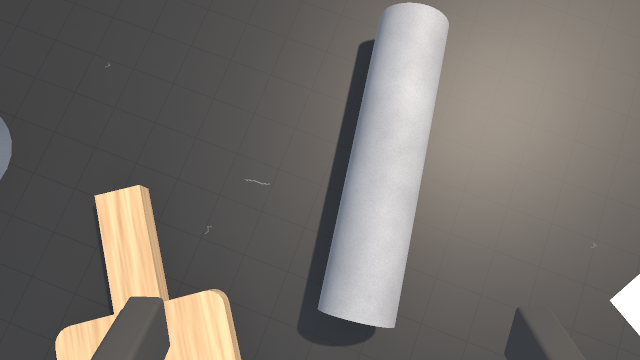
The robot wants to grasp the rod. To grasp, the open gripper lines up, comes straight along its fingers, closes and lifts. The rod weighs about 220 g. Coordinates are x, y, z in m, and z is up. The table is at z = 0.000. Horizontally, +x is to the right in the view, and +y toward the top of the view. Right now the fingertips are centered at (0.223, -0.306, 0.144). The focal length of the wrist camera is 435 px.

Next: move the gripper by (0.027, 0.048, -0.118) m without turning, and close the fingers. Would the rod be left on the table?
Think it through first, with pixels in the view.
Open fingertips: (293, 200) and (456, 205)
Their height above the table: 0.026 m
Way in: clear.
The fingers overlap it by 0.024 m from their tips.
Width at the pads: 0.042 m
Once gripped, the pads press on it about 15° from head-on.
Weight: about 220 g
Center of mass: (386, 161)
The pads can hold that.
Answer: No
